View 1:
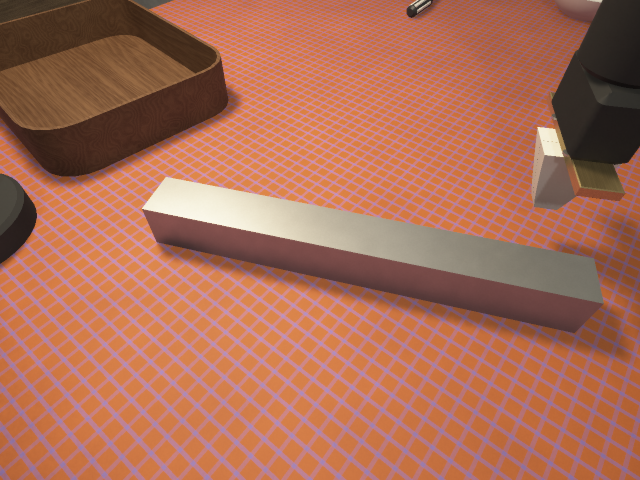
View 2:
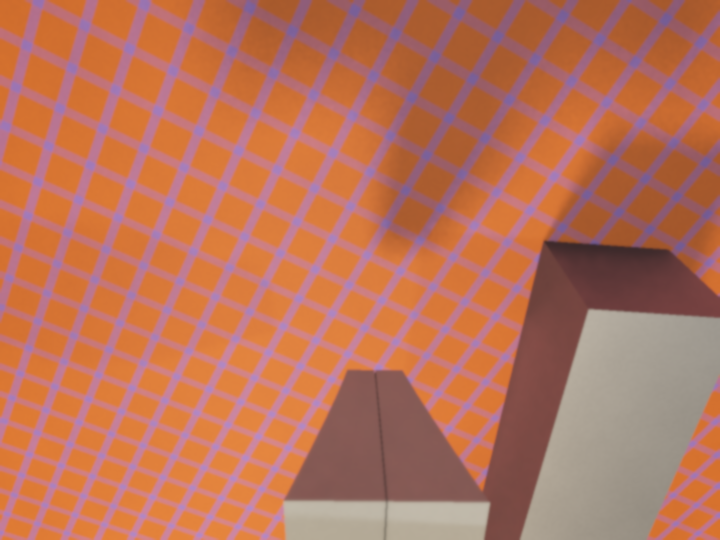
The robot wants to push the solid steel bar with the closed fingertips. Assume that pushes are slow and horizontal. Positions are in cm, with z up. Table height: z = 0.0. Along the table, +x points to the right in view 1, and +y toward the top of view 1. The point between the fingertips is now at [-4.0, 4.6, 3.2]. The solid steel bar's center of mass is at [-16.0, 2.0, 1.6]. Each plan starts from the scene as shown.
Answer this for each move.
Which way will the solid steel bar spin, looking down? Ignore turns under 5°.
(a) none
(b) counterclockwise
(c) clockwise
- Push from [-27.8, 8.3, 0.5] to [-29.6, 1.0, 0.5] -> b
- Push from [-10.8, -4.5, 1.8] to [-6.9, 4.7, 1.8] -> b
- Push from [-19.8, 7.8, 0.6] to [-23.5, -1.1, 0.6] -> b
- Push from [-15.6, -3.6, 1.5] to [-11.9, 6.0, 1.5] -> b
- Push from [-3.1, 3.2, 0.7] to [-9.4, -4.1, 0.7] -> c
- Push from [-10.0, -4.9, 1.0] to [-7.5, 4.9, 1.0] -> b
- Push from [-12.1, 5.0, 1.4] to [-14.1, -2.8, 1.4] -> c
